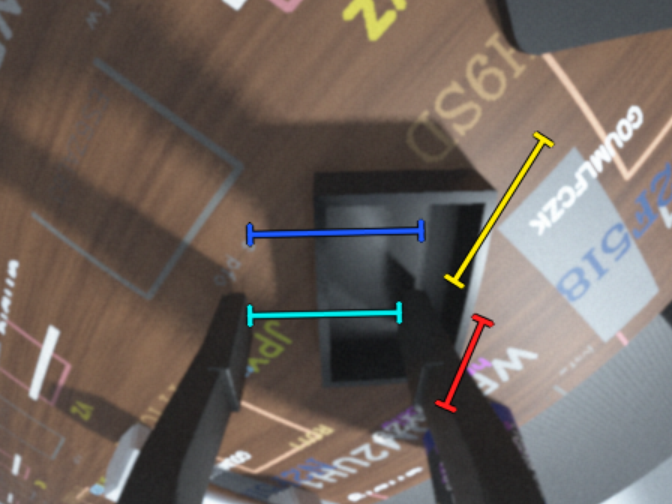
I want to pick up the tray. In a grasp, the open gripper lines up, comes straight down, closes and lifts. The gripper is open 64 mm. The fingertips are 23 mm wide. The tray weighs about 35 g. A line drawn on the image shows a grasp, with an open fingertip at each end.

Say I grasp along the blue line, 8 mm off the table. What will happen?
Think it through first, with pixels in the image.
Open fingertips: (250, 234) and (421, 230)
Way in: clear.
The fingers overlap it by 14 mm from their tips.
Width at the pads: 4 mm
Once gripped, the pads press on it head-on.
Weight: about 35 g
Center of mass: (394, 285), 39 mm horizontally from the middle of where it's gripped
The pads can hold that.
Answer: It's held firmly, and lifts cleanly.
